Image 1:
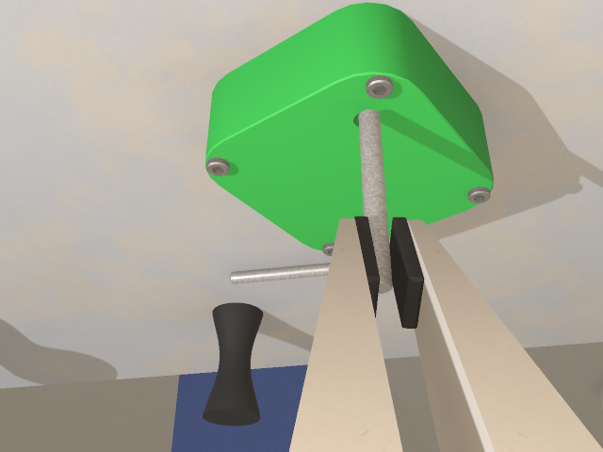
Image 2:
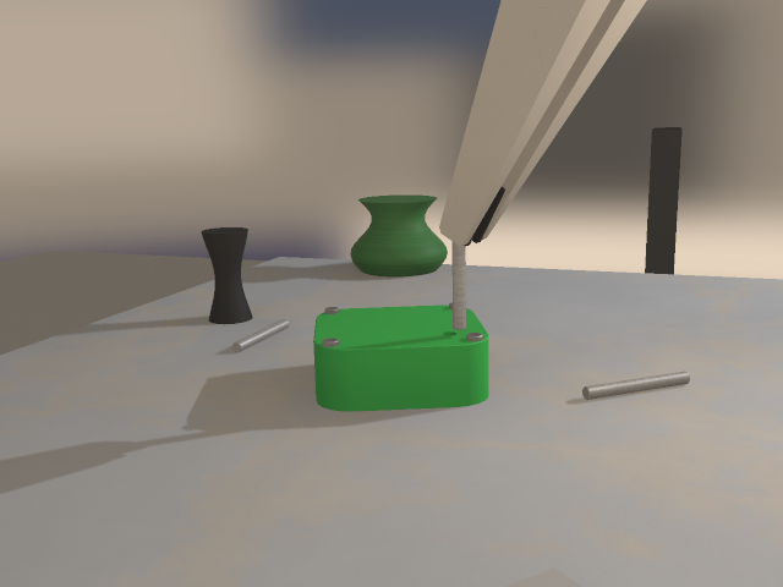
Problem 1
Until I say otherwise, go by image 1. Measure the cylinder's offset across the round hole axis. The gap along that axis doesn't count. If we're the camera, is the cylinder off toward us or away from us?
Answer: toward us

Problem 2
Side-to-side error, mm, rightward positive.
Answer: 0.7 mm
